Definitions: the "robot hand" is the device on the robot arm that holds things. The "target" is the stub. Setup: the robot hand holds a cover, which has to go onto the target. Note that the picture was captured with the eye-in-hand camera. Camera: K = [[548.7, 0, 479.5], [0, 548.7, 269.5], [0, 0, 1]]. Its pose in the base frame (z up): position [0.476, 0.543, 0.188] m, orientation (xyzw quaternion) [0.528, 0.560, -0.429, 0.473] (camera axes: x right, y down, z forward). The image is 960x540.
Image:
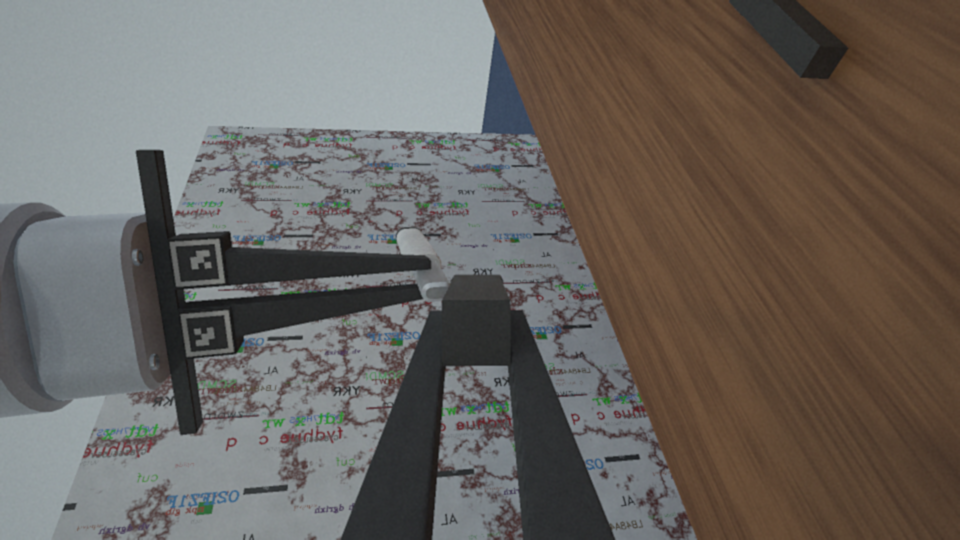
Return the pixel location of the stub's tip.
(438, 292)
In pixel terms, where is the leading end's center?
(477, 292)
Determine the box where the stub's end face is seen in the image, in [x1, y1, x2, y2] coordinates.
[425, 286, 450, 299]
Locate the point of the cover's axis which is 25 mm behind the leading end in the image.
(477, 302)
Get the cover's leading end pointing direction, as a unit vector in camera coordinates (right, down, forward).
[0.00, -0.07, 1.00]
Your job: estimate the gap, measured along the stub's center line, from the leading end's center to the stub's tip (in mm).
2
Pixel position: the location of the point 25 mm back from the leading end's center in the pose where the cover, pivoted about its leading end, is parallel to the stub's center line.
(493, 312)
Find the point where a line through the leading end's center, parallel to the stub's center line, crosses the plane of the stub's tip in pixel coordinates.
(476, 290)
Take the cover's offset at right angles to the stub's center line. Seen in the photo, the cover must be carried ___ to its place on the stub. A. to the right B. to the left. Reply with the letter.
B
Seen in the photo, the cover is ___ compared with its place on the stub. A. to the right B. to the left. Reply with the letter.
A
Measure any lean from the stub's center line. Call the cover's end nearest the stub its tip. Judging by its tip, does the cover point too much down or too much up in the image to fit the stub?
down
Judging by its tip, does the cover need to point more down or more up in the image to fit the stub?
up
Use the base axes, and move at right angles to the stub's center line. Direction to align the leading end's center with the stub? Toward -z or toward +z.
+z
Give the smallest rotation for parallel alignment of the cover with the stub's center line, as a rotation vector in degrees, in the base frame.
[-11, 1, -7]
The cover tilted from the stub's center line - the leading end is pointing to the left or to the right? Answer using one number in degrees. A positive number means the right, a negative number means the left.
11
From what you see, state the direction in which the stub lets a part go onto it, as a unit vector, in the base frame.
[-0.12, -0.99, 0.01]
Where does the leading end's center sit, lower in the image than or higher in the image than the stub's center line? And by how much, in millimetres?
0 mm
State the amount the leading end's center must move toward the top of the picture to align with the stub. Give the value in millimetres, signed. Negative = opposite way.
0
